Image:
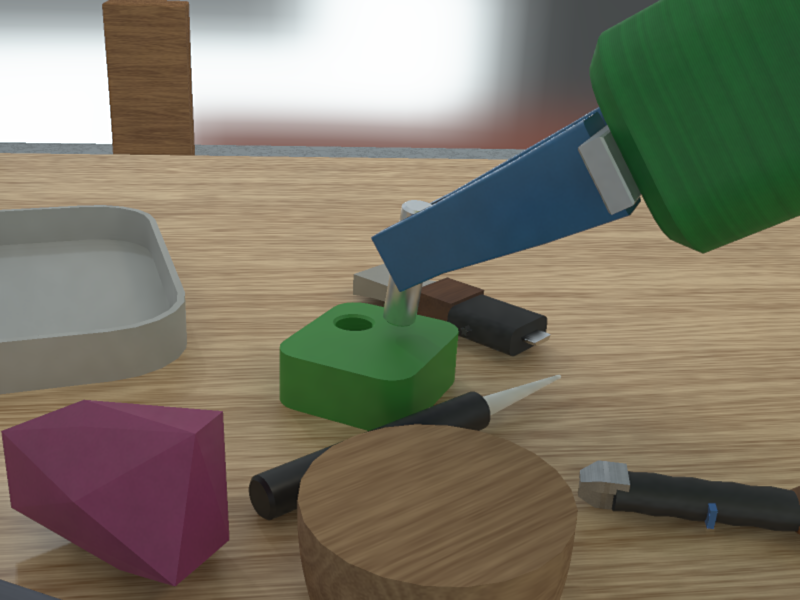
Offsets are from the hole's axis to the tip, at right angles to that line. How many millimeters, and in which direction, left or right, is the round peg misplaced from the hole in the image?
14.2 mm, right
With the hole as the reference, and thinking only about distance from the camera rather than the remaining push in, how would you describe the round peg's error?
Closer to the camera than the target
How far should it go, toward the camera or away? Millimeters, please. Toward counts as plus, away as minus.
-6.2 mm
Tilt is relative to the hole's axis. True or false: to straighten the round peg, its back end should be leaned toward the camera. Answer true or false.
false
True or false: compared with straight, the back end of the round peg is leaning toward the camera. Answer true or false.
true
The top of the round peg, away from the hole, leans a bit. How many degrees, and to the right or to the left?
6° to the right
